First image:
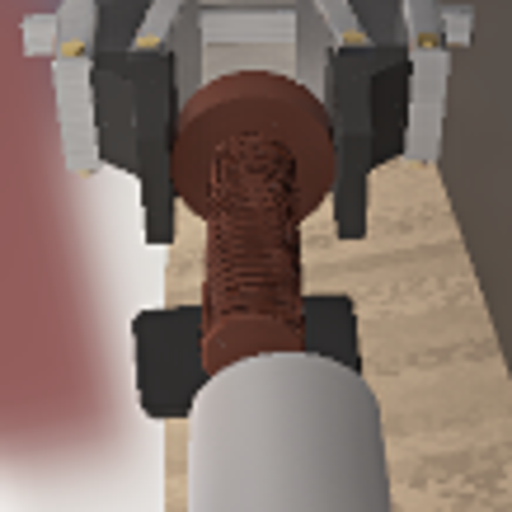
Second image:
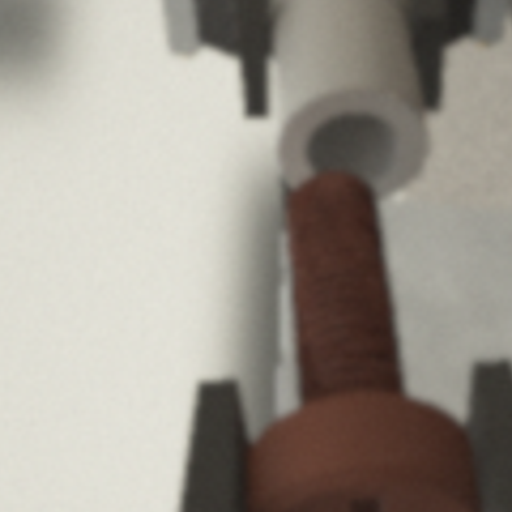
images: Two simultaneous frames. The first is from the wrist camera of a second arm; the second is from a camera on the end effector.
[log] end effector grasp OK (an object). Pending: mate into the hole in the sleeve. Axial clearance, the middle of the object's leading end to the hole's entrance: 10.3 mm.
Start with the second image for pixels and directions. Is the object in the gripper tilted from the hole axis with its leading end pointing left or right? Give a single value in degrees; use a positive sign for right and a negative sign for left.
-1
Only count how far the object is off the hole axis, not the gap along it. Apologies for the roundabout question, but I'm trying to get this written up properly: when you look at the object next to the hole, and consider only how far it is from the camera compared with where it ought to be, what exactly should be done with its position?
Move it closer to the camera
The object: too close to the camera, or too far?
Too far
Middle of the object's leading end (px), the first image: [252, 356]
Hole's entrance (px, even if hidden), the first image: [285, 421]
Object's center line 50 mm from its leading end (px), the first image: [253, 174]
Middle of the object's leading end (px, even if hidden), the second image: [332, 204]
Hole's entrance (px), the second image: [353, 150]
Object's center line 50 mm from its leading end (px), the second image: [358, 447]
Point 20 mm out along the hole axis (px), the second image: [361, 227]
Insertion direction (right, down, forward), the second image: [-0.09, -0.80, 0.60]
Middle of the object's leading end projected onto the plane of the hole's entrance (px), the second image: [329, 166]
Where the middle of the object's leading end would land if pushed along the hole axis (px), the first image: [253, 406]
